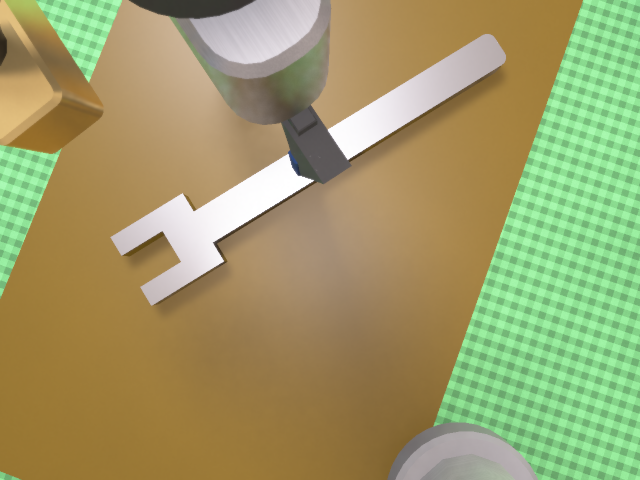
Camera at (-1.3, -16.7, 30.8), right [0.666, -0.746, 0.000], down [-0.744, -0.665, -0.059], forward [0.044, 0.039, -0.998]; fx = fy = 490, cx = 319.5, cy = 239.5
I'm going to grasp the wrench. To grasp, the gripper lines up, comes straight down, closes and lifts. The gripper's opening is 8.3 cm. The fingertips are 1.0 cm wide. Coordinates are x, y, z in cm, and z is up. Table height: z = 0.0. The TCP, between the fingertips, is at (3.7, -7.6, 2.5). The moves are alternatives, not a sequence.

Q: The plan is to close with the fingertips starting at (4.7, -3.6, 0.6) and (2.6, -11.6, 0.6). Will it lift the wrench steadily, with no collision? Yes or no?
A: No

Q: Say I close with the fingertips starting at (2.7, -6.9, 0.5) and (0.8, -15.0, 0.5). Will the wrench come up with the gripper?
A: Yes.

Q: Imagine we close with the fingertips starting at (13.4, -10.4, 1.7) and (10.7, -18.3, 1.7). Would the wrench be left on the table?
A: Yes
